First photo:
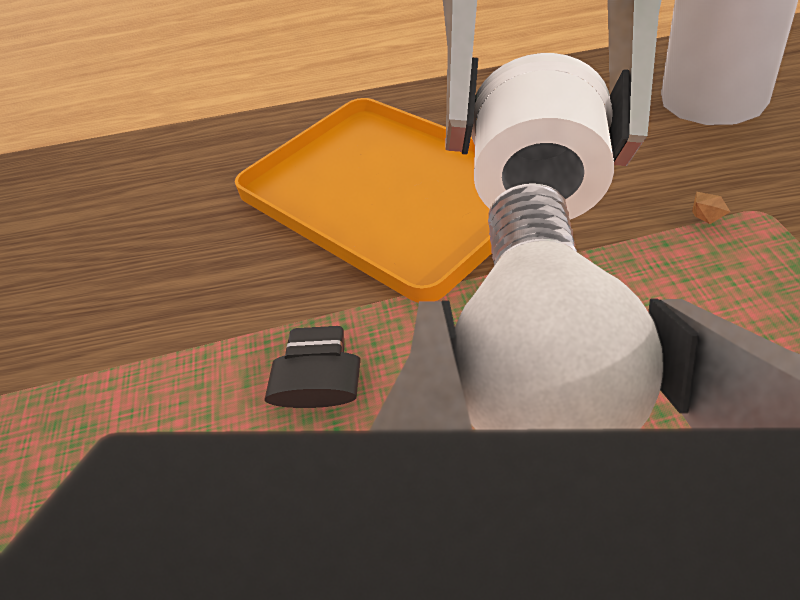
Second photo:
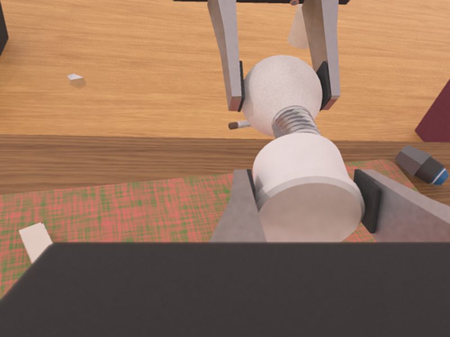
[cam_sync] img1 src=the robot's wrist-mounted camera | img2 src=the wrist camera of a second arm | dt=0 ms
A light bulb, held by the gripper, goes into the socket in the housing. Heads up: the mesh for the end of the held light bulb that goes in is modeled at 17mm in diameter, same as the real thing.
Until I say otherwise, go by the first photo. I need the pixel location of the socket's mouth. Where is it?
[542, 175]

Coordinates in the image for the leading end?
[526, 210]

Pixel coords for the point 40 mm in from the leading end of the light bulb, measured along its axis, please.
[553, 368]

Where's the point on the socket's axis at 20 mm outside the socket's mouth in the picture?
[545, 238]

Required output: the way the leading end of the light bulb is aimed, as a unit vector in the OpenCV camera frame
[0.00, -0.78, 0.63]

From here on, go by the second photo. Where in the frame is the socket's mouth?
[296, 168]

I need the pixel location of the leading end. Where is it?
[302, 148]

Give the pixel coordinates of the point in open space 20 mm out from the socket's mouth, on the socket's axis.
[289, 135]

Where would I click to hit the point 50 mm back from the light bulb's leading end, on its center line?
[275, 85]

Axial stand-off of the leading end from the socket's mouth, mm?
12.0 mm

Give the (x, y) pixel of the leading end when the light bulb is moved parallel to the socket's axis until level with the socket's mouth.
[307, 168]

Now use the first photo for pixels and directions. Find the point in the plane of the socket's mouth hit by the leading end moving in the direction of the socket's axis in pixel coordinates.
[525, 174]

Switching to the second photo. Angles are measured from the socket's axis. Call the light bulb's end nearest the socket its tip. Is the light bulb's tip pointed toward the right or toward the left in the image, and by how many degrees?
Toward the right, 6°

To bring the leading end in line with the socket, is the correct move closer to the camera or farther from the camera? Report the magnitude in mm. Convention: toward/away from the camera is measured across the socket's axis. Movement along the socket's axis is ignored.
closer, 1.3 mm

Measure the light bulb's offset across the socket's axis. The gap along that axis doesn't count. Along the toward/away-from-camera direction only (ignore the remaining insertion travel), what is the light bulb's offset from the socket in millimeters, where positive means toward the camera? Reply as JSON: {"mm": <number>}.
{"mm": -1.3}

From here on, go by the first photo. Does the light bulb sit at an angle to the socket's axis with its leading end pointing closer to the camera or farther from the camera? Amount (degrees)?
closer, 2°

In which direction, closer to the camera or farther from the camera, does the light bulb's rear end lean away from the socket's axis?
farther
